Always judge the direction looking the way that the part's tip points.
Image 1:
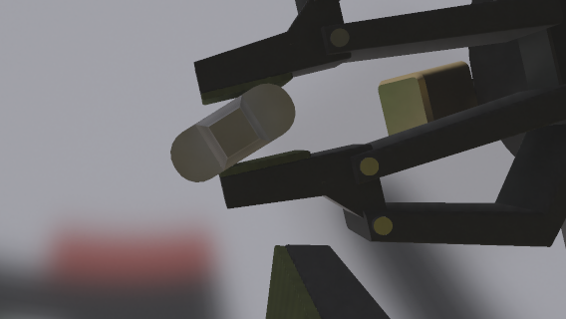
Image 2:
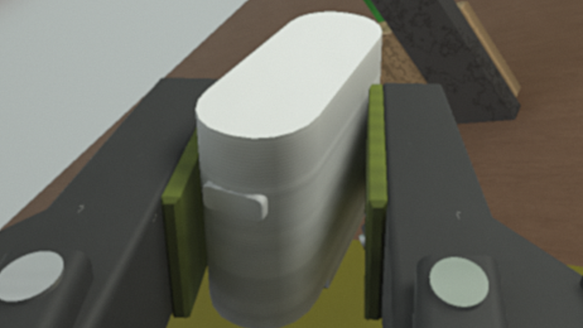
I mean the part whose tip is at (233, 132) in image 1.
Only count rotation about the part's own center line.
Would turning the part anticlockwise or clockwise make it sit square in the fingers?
Anticlockwise

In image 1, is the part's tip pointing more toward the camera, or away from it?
Toward
